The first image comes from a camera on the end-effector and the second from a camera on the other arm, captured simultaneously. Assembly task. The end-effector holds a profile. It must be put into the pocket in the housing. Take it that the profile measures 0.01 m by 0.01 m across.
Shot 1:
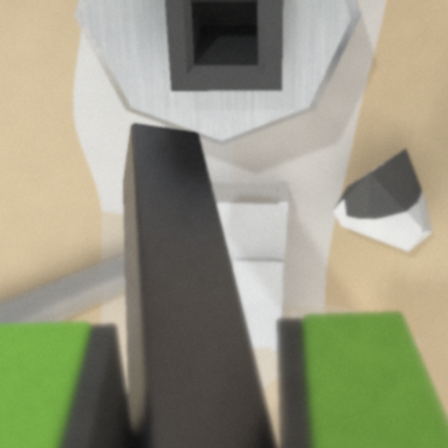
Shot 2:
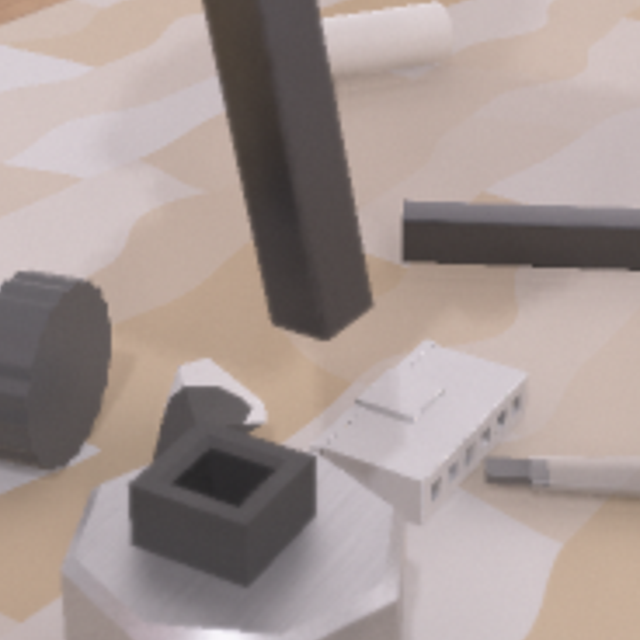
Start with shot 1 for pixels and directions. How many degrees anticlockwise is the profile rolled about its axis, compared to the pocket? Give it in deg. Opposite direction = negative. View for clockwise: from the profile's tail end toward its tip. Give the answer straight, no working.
-12
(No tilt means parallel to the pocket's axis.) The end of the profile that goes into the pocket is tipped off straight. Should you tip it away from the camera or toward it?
toward
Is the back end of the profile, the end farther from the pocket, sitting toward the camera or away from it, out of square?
Toward the camera
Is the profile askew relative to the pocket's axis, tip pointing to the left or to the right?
Left
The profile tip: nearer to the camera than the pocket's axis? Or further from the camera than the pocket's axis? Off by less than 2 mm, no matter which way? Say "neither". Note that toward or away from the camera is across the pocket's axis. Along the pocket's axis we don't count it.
Further
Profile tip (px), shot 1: [161, 160]
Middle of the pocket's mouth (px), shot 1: [225, 36]
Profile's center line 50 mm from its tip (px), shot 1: [185, 347]
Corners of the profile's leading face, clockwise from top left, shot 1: [130, 122], [200, 132], [189, 196], [121, 187]
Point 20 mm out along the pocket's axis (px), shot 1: [221, 87]
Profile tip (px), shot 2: [322, 314]
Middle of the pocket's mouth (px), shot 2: [222, 469]
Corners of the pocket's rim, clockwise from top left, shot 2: [168, 477], [210, 440], [276, 461], [236, 500]
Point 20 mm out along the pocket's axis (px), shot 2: [219, 338]
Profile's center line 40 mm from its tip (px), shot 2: [265, 29]
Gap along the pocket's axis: 20.7 mm
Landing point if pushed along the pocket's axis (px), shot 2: [321, 449]
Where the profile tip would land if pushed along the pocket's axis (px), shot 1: [171, 100]
